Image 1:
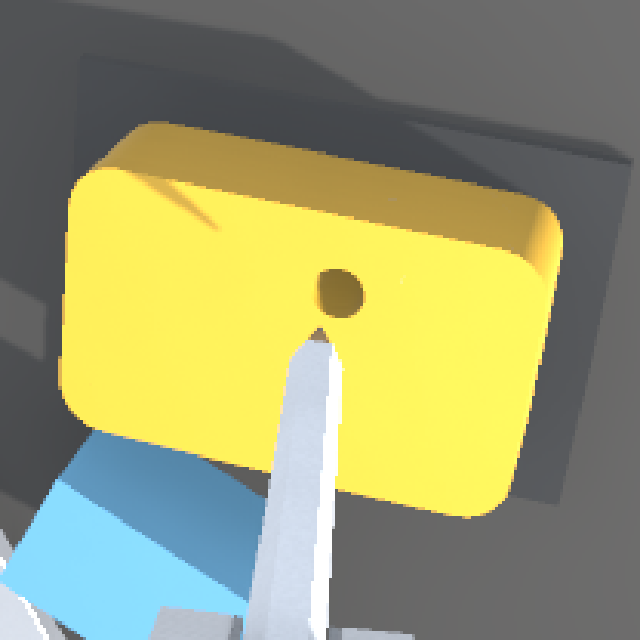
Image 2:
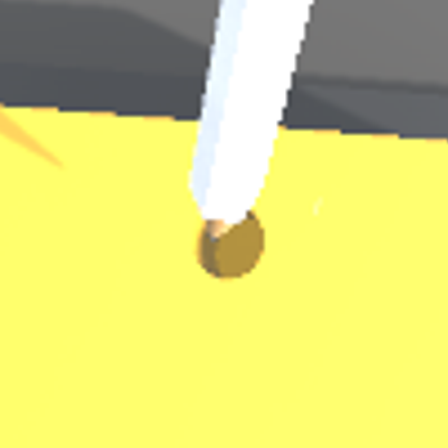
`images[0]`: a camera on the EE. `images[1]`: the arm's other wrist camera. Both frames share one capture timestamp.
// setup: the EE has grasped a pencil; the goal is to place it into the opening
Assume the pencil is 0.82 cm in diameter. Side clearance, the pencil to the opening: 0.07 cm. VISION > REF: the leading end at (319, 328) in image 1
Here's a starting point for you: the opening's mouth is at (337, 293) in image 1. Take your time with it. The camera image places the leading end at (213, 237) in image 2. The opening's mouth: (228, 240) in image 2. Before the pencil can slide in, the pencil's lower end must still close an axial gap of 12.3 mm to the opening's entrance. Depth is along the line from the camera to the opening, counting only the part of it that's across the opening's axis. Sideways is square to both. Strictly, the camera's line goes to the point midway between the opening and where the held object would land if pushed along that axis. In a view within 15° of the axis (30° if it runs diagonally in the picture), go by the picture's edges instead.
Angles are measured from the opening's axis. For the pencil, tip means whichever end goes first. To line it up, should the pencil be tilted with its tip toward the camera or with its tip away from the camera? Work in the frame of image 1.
Tilt it 15° with its tip toward the camera.

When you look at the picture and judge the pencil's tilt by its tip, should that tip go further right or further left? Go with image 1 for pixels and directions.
The tip should go further right.

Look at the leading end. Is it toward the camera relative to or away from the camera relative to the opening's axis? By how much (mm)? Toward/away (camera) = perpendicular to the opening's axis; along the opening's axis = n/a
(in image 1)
1 mm away

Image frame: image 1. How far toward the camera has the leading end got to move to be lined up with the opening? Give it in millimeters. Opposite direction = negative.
1
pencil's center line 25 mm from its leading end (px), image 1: (314, 374)
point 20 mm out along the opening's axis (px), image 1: (308, 345)
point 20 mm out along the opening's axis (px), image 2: (204, 225)
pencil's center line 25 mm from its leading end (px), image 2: (227, 174)
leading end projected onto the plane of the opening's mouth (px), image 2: (227, 246)
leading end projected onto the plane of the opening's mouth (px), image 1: (337, 297)
